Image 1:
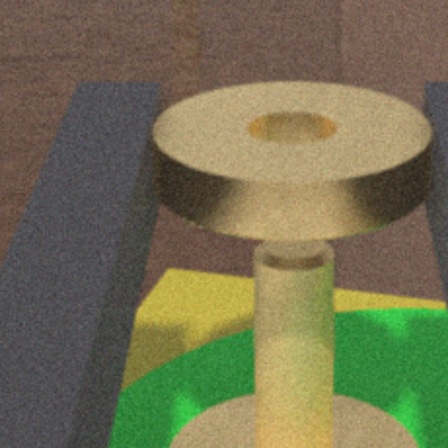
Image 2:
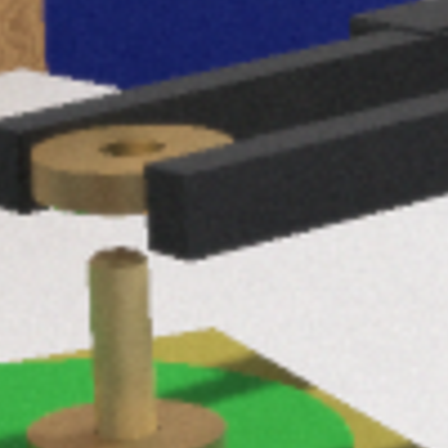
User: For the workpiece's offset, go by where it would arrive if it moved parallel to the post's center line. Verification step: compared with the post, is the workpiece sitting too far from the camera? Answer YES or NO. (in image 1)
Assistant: NO
